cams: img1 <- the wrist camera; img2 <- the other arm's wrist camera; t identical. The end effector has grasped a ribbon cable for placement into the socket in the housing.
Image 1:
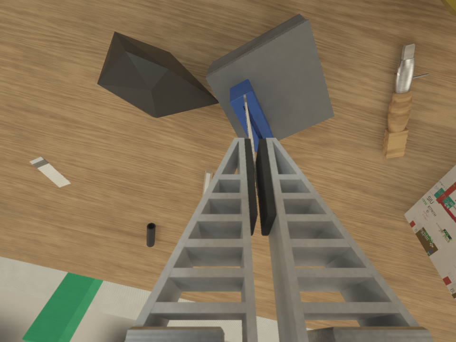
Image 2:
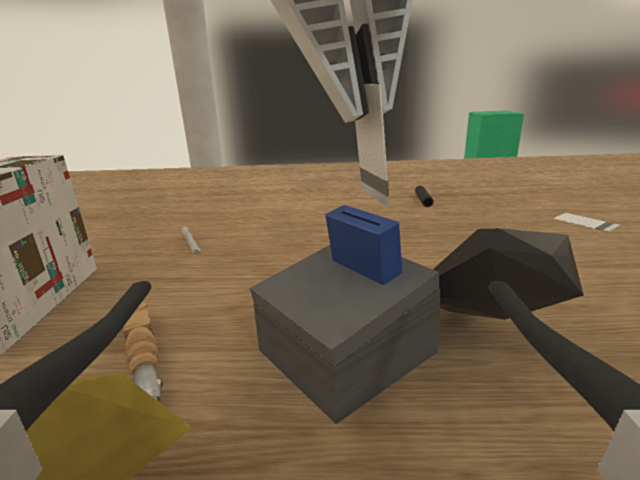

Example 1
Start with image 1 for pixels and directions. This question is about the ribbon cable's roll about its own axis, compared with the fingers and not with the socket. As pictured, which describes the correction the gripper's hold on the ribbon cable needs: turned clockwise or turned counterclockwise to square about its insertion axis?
It needs to be turned clockwise.
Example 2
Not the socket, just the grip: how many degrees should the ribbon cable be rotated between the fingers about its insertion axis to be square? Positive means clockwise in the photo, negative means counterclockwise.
9°
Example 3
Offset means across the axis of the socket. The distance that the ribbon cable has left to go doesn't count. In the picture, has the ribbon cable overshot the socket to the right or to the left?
It has overshot to the left.
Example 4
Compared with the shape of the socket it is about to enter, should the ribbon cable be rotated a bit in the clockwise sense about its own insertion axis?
No
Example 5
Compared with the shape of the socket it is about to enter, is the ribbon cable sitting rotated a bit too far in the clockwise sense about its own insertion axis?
Yes
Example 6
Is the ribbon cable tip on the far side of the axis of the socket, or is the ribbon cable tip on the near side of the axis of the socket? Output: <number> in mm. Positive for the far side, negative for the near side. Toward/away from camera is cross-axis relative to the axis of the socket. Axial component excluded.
-9.3
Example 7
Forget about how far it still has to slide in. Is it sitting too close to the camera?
Yes
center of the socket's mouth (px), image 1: [254, 124]
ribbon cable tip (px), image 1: [247, 117]
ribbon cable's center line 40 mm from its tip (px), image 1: [254, 166]
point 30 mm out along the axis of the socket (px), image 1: [260, 154]
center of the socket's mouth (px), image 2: [360, 217]
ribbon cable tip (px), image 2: [375, 197]
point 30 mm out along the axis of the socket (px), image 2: [351, 148]
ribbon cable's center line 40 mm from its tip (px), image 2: [365, 90]
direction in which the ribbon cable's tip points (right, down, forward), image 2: [0.15, 0.88, 0.46]
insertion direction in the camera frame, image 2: [0.15, 0.87, 0.47]
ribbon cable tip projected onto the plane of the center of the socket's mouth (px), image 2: [377, 222]
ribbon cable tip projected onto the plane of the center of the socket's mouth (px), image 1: [245, 109]
